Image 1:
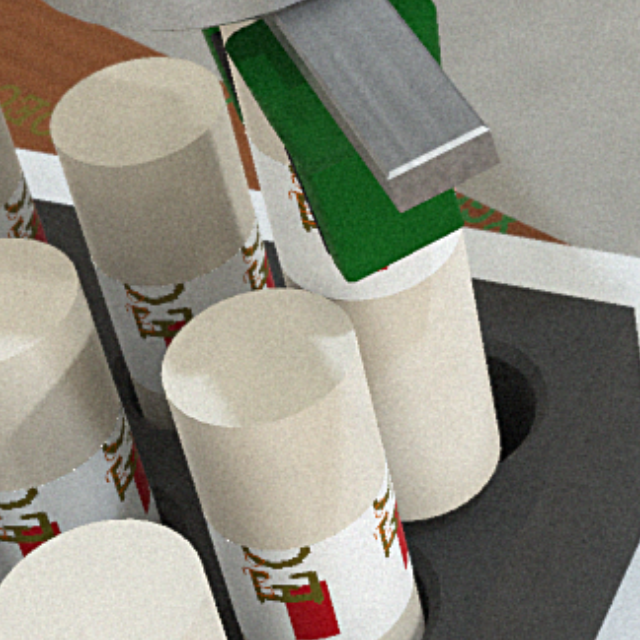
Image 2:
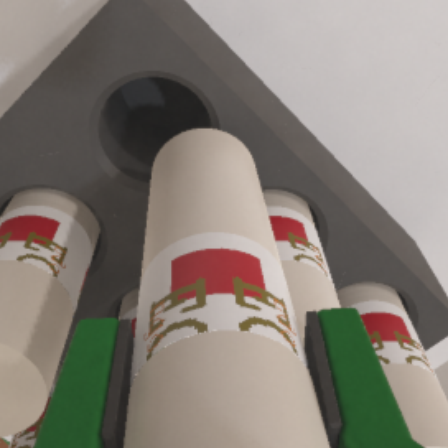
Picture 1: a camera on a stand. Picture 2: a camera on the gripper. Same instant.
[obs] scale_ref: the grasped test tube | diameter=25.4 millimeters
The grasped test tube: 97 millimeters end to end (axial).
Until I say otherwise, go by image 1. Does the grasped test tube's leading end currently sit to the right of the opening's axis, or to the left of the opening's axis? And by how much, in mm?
left, 6.0 mm
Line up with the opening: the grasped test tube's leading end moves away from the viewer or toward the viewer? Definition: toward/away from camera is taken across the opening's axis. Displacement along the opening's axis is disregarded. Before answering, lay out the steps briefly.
Image 1: leading end at (418,459), opening at (446,406)
Image 2: leading end at (204,175), opening at (154,135)
Let g be the gap along the axis, d the offset away from image 1's camera, and s the offset to the right in image 1
s ≈ -6.0 mm
In image 1 it looks -6.8 mm out along the axis: 0.7 g + 0.72 d + 0.01 s = -6.8
In image 2 it looks 13.6 mm across the axis (right is positive): -1.0 d - 0.02 s = 13.6
Solving: g = 4.2 mm, d = -13.5 mm
Answer: away
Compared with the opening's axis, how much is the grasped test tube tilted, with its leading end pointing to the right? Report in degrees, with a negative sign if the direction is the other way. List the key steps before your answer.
Leading end at (418,459)
30 mm back along its center line: (389,325)
If it were straight, that would be at (386,320)
The difference has a component of 1.5 px to the right
At about 7.05 px/mm, that's 1.5 / 7.05 = 0.2 mm
Its rear end leans asin(0.2 / 30) = 0° that way
Answer: 0
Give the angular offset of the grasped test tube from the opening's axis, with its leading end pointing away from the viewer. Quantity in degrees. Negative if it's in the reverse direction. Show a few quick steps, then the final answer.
If it were straight, the grasped test tube would be seen about 43° from end-on
It's seen about 41° from end-on
Its rear end leans 43 - 41 = 2° toward the viewer, so its leading end points away from the viewer
Answer: 2
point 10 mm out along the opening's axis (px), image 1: (437,363)
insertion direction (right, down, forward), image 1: [0.04, 0.78, 0.63]
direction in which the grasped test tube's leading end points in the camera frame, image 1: [0.02, 0.76, 0.65]
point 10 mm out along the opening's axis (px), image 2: (151,151)
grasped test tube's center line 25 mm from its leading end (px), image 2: (208,226)
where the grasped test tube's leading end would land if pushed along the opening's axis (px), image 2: (204,168)
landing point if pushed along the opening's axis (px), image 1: (422,477)
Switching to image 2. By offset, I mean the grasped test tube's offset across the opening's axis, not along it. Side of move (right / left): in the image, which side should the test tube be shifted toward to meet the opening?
Left
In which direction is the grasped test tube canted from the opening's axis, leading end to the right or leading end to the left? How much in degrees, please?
left, 2 deg
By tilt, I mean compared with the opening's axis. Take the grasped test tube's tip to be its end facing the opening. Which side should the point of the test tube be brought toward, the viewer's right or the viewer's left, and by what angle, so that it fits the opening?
The viewer's right, 2°
